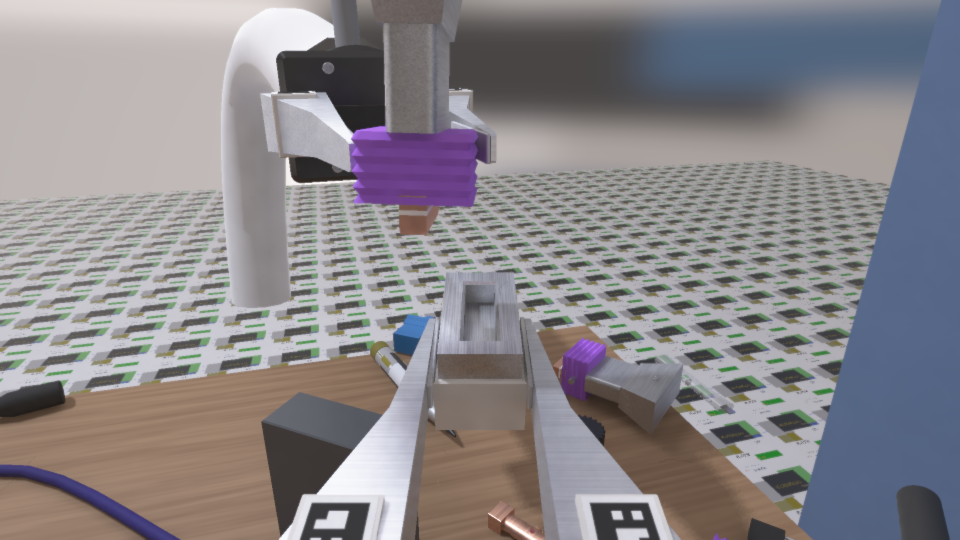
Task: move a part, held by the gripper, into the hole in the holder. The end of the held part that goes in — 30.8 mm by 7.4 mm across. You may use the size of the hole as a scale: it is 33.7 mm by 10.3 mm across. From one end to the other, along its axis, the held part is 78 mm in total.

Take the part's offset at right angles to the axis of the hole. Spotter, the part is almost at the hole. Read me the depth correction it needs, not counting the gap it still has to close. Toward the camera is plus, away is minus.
-2.5 mm
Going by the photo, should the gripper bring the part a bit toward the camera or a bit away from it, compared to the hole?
A bit away from the camera, 2.5 mm.
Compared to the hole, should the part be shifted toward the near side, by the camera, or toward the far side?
Toward the far side, 2.5 mm.
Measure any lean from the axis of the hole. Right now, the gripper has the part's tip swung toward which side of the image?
Left
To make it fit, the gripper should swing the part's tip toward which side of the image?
Right
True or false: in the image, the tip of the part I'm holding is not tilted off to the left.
False
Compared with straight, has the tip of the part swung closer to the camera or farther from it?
closer
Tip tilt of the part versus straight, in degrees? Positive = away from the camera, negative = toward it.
-12°
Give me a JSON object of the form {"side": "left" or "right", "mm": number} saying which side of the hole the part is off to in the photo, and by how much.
{"side": "left", "mm": 17.7}
